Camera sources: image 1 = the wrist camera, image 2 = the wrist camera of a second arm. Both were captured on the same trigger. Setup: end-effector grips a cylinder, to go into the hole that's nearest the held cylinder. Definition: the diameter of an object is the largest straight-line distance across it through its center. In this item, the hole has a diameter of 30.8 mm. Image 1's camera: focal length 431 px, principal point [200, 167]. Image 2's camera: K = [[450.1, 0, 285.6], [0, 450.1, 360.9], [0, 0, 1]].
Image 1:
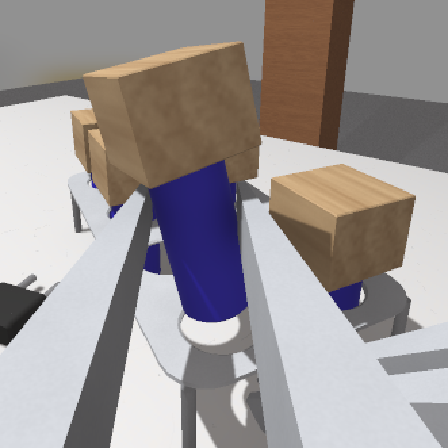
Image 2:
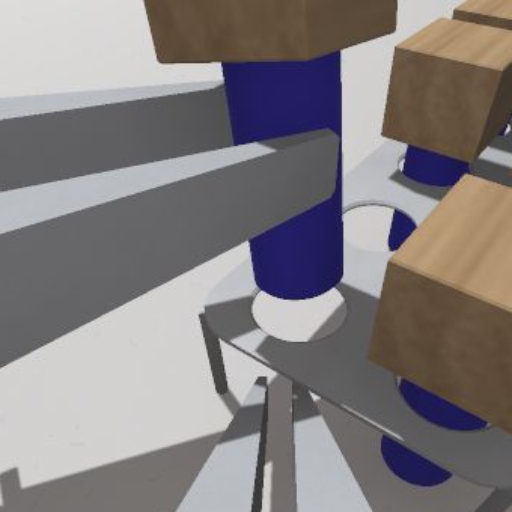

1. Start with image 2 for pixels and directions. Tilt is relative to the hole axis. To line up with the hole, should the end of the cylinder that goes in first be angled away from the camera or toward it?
away
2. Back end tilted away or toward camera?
away
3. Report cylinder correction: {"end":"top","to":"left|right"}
{"end":"top","to":"right"}
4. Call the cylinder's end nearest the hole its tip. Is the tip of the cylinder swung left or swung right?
It's swung right.
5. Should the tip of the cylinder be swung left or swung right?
It should be swung left.
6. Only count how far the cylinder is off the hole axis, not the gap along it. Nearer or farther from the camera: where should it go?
nearer
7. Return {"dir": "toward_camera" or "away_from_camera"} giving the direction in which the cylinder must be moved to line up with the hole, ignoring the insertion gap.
{"dir": "toward_camera"}
